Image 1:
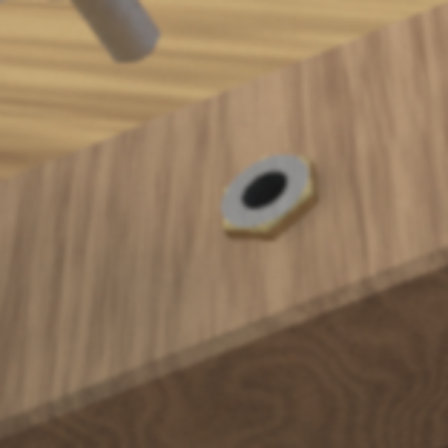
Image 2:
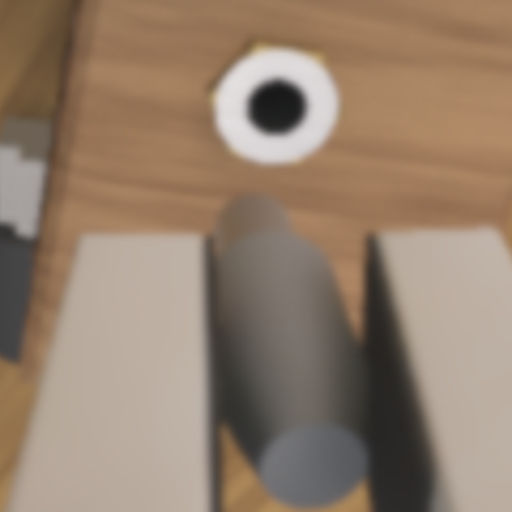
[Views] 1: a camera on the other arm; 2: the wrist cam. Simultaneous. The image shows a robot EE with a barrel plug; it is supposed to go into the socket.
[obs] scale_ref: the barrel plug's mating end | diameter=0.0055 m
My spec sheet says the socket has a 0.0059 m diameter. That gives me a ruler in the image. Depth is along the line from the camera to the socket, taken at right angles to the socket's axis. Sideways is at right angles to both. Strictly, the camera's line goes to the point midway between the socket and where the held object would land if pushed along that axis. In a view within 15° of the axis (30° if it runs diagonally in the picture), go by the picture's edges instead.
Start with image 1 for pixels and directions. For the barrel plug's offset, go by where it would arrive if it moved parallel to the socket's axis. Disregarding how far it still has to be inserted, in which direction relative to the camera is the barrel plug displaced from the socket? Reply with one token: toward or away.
toward
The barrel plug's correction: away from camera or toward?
Away from the camera.
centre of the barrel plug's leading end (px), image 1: (140, 50)
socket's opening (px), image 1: (264, 190)
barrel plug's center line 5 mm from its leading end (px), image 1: (114, 14)
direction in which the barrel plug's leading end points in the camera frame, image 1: [0.34, 0.74, 0.58]
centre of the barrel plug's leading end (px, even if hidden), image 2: (251, 222)
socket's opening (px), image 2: (276, 107)
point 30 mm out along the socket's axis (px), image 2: (312, 257)
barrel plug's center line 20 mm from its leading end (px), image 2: (286, 359)
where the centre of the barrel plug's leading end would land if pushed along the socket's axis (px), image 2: (230, 93)
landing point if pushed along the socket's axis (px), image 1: (260, 218)
